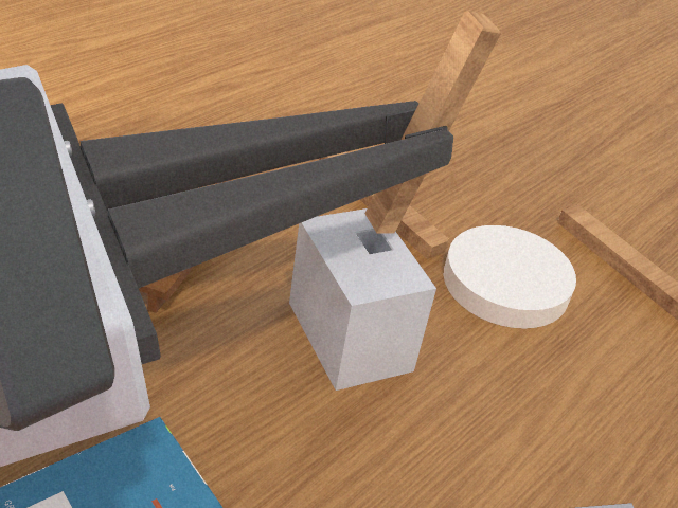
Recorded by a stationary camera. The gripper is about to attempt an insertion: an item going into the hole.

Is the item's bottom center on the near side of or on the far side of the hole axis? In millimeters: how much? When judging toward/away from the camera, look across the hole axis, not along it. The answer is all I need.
3.7 mm to the far side
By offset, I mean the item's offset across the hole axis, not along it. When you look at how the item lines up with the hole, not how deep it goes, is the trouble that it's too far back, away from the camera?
Yes
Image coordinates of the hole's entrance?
(374, 240)
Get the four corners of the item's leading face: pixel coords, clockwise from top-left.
(366, 216), (380, 216), (391, 233), (376, 233)
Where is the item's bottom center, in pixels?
(378, 224)
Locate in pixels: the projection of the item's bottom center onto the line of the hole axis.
(376, 230)
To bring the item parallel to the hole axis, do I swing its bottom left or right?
right
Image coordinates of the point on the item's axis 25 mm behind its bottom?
(404, 174)
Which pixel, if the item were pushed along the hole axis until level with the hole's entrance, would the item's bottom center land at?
(376, 235)
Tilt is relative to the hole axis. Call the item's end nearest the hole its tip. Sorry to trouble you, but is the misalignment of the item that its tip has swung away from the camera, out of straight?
No
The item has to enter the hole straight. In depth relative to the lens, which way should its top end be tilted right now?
Toward the lens
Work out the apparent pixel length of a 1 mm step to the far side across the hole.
1.6
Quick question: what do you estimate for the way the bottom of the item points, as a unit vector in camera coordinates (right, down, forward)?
[-0.35, 0.72, 0.60]
